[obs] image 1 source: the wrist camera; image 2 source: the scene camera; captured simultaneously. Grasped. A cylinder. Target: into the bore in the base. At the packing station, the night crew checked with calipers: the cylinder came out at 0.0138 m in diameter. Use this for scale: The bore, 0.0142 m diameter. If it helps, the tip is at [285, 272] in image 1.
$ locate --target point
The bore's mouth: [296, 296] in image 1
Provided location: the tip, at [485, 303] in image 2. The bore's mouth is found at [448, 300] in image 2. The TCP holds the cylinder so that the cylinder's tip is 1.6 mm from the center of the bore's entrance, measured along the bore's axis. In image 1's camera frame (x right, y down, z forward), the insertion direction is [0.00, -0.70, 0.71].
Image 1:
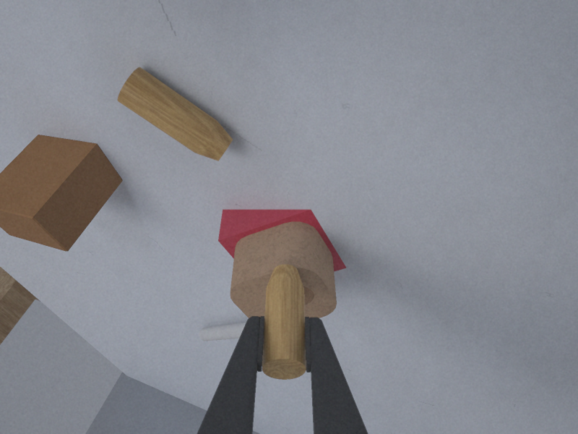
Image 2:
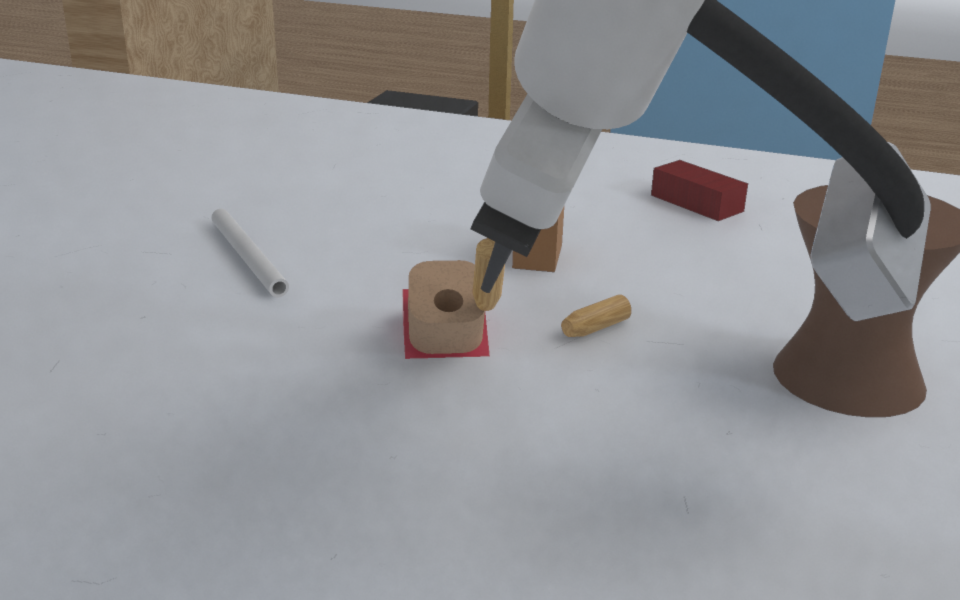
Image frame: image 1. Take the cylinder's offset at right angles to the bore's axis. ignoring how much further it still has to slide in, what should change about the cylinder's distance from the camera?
make it farther

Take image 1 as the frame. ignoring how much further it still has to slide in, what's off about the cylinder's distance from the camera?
it's too close
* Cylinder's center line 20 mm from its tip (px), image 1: [284, 317]
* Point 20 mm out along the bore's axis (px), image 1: [297, 340]
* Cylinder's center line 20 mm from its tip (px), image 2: [488, 276]
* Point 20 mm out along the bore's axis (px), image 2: [449, 273]
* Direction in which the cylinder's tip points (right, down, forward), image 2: [-0.06, 0.63, 0.77]
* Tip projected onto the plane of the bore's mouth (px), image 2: [485, 305]
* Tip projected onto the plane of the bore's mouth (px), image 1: [285, 268]
